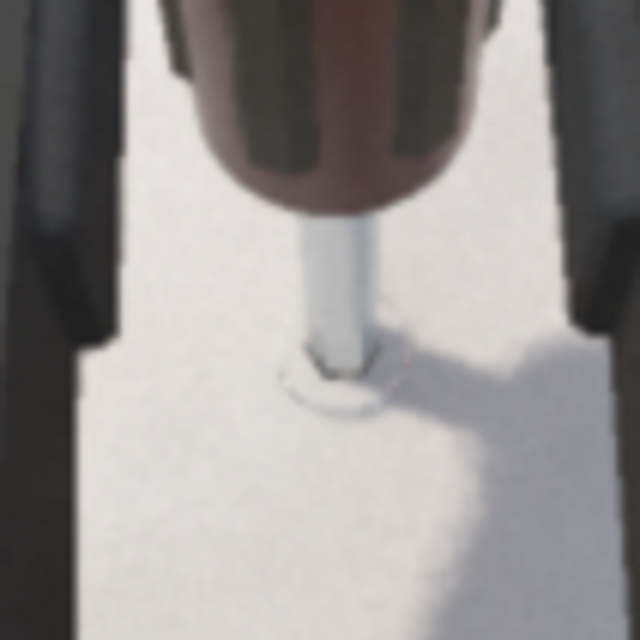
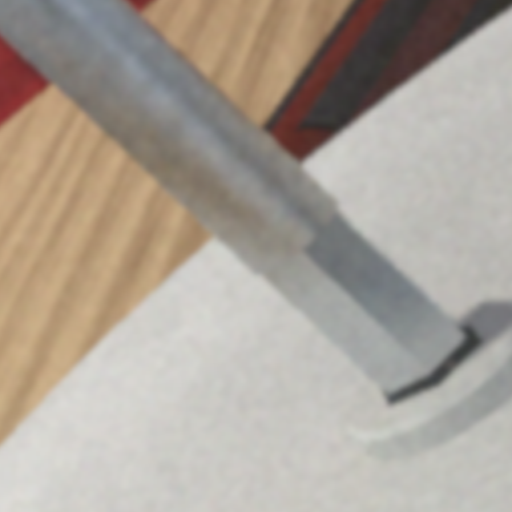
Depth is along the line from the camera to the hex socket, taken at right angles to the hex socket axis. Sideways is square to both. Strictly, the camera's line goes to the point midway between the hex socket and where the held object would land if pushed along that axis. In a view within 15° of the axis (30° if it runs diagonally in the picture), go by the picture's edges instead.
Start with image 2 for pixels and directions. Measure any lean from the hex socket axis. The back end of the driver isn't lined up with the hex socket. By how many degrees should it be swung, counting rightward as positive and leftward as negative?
+2°

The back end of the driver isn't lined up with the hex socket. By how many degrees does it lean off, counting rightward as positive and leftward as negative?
-2°

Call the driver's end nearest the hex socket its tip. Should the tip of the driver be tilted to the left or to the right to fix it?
The tip should be tilted to the left.

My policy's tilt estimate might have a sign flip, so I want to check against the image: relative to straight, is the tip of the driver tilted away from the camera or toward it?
The tip is tilted toward the camera.

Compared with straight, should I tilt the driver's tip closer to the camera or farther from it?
Farther from the camera.
